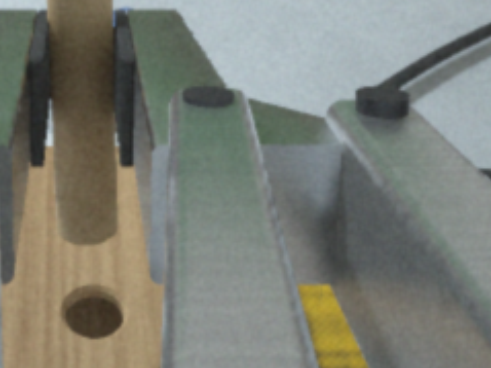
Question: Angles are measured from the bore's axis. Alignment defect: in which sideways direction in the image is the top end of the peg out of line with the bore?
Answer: Left

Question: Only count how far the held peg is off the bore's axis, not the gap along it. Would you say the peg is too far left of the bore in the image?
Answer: Yes

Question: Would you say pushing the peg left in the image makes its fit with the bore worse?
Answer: Yes

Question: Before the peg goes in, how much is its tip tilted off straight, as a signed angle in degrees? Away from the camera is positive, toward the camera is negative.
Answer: -16°

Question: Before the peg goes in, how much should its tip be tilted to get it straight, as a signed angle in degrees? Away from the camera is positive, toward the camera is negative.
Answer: +16°

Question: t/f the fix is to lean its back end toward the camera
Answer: true
